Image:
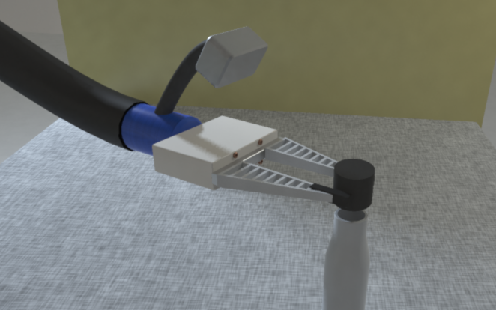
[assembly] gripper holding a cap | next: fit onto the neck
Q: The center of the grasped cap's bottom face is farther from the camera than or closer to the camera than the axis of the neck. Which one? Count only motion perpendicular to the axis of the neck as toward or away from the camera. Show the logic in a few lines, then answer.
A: Leading end at x=352, y=200, neck at x=351, y=214
Gap along the axis ≈ 9.0 mm
Pushed straight on, it lands at x=351, y=210
Its miss has a component of 3.9 px farther from the camera
Scale that way ≈ 0.64 px/mm
Offset = 3.9 / 0.64 = 6.1 mm
Final answer: farther

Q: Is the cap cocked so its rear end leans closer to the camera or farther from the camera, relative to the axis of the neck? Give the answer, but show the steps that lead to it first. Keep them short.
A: If it were straight, the cap would be seen about 62° from end-on
It's seen about 56° from end-on
Its rear end leans 62 - 56 = 6° closer to the camera, so its leading end points farther from the camera
Final answer: closer

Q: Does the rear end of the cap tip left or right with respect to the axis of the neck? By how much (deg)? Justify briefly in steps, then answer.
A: Leading end at x=352, y=200
20 mm back along its center line: x=353, y=178
If it were straight, that would be at x=354, y=176
The difference has a component of 0.3 px left
At about 1.34 px/mm, that's 0.3 / 1.34 = 0.2 mm
Its rear end leans asin(0.2 / 20) = 1° that way, so its leading end points right
Final answer: 1° left

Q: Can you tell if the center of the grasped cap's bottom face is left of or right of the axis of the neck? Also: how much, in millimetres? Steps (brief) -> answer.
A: Leading end at x=352, y=200, neck at x=351, y=214
Gap along the axis ≈ 9.0 mm
Pushed straight on, it lands at x=351, y=210
Its miss has a component of 0.3 px left
Scale that way ≈ 1.3 px/mm
Offset = 0.3 / 1.3 = 0.2 mm
Final answer: 0.2 mm left

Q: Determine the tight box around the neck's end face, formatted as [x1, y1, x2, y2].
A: [335, 206, 367, 222]

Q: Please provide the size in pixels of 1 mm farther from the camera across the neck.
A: 0.6

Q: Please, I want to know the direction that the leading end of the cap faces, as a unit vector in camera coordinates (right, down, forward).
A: [-0.05, 0.82, 0.58]
